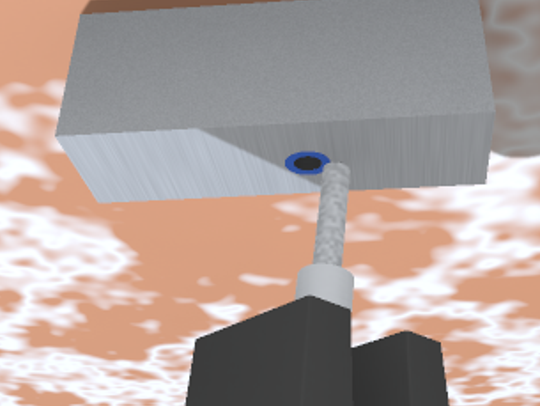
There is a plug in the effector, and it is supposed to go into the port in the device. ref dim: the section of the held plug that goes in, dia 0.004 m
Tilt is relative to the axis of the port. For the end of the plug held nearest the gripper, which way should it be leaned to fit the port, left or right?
right
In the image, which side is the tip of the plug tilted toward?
Right
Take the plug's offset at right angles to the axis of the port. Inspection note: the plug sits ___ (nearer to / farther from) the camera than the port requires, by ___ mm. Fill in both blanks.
Nearer to, 1.9 mm
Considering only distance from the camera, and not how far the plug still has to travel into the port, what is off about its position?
It is too close to the camera
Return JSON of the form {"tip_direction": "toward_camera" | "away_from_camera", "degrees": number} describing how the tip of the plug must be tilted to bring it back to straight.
{"tip_direction": "toward_camera", "degrees": 5}
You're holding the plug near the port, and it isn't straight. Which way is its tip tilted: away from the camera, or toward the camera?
away
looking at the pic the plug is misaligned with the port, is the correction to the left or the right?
to the left
